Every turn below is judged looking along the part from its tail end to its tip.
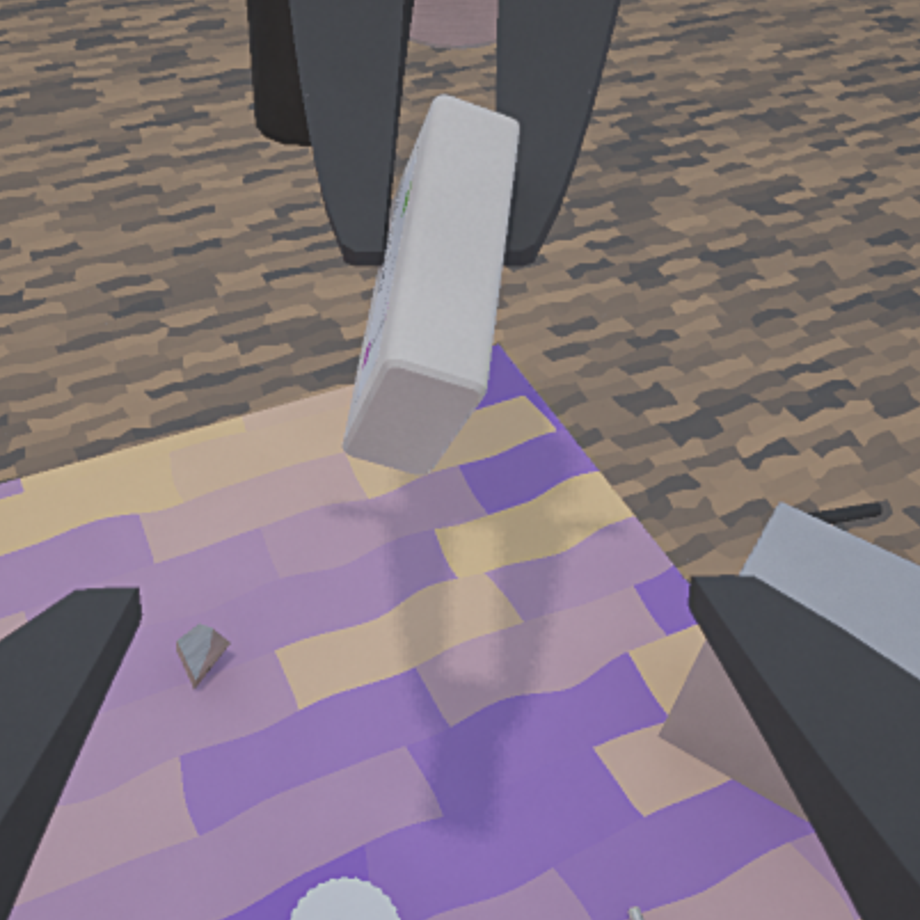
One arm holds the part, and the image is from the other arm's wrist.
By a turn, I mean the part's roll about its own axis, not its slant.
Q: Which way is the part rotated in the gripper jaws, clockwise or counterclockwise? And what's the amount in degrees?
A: counterclockwise, 21°

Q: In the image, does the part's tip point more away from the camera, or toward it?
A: toward

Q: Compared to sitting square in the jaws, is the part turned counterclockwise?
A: yes
